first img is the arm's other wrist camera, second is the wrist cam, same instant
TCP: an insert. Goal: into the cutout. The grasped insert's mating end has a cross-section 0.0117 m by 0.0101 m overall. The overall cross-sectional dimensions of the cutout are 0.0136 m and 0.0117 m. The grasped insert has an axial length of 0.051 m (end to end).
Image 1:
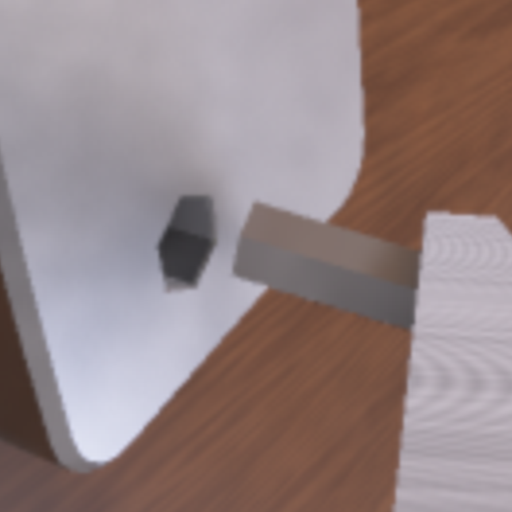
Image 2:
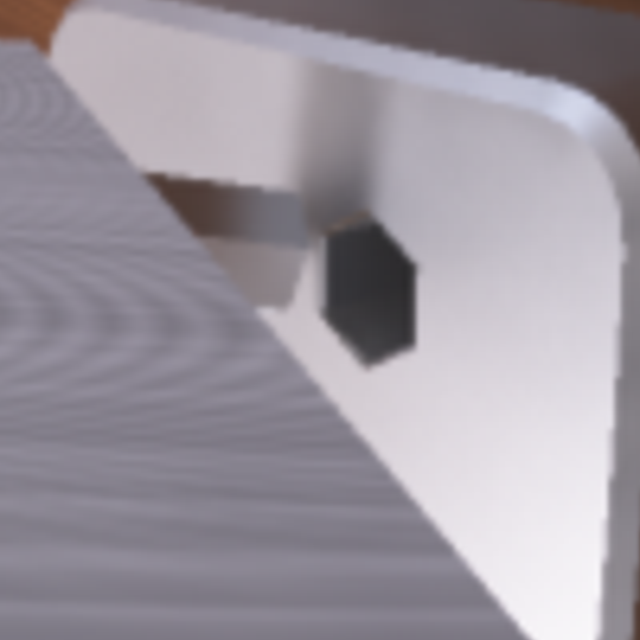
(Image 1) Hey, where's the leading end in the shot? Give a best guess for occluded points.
(246, 240)

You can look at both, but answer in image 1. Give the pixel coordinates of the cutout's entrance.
(188, 242)

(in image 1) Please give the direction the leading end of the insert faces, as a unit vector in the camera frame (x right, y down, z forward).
[-0.96, -0.29, 0.00]

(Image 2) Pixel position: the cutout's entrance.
(366, 290)

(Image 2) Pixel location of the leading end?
(276, 252)

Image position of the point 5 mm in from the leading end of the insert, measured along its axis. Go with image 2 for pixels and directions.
(225, 246)

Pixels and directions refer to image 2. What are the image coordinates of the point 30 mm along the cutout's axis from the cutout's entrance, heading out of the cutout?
(73, 365)

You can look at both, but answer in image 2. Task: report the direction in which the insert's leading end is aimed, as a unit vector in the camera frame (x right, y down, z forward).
[0.93, 0.16, 0.34]

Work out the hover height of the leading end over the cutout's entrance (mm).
4.4

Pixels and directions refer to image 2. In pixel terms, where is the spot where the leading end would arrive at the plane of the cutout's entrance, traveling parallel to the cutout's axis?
(315, 243)

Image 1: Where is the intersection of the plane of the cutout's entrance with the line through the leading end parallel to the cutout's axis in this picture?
(218, 232)

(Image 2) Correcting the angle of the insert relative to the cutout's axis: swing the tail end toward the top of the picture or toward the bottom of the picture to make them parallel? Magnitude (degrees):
17.8 deg down

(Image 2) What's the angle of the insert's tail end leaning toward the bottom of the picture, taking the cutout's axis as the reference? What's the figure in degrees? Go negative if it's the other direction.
-17.8

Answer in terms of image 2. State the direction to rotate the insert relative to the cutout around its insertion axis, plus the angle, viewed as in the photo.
counterclockwise, 13.9°

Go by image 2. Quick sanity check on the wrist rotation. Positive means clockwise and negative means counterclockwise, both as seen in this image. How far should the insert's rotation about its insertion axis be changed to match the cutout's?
-13.9°

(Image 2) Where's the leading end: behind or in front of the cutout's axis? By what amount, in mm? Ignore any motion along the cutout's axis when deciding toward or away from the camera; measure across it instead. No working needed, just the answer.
5.2 mm behind

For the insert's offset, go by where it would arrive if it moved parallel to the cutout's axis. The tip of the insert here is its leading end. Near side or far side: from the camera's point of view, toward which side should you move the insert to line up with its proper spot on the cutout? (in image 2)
Near side

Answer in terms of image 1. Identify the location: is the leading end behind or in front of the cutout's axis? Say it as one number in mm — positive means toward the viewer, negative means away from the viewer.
-6.8
